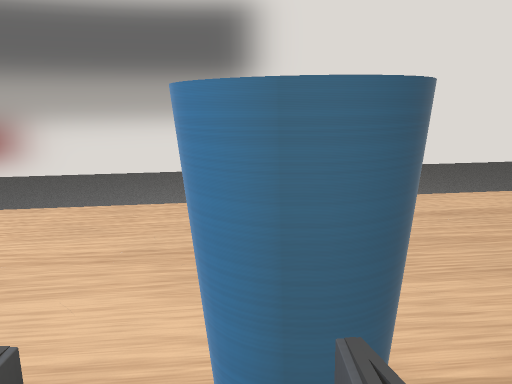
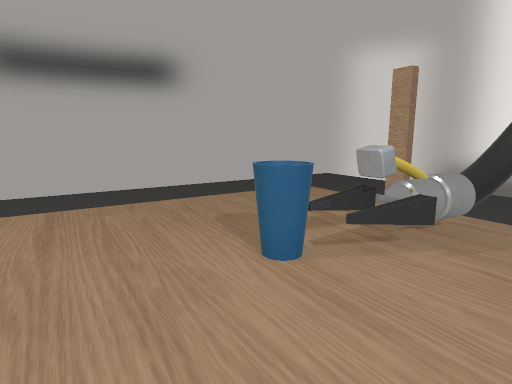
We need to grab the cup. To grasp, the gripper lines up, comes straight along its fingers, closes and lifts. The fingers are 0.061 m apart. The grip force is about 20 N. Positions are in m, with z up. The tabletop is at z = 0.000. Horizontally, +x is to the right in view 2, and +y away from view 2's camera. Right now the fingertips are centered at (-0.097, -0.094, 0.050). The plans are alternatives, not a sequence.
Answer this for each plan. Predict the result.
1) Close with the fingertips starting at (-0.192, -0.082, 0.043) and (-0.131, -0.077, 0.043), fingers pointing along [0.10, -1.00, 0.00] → A finger hits the cup on the way in.
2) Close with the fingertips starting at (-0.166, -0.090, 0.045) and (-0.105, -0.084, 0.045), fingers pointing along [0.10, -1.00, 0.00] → A finger hits the cup on the way in.
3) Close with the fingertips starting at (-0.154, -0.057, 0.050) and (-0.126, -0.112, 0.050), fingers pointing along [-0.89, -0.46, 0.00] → It's held firmly, and lifts cleanly.
